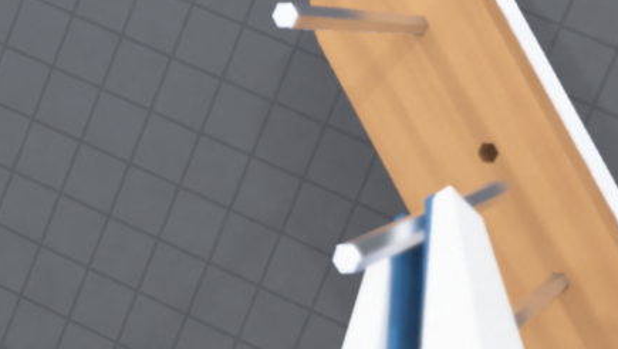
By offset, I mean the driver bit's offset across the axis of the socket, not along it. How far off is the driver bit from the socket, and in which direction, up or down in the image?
5.6 mm down
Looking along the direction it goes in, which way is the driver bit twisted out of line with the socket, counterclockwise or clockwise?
It's twisted 7° counterclockwise out of line.
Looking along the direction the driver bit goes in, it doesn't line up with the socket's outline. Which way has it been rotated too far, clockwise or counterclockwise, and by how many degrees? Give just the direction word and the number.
counterclockwise 7
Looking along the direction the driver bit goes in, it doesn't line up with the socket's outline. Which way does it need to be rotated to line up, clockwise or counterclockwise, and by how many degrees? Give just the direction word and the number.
clockwise 7
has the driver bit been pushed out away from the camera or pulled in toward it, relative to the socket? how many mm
pulled in toward the camera, 4.2 mm
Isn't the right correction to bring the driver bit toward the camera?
No
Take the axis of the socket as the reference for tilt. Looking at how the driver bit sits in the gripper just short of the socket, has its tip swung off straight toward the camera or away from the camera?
Its tip has swung 3° toward the camera.
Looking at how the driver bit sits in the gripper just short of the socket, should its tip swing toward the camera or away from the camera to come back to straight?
Its tip should swing 3° away from the camera.
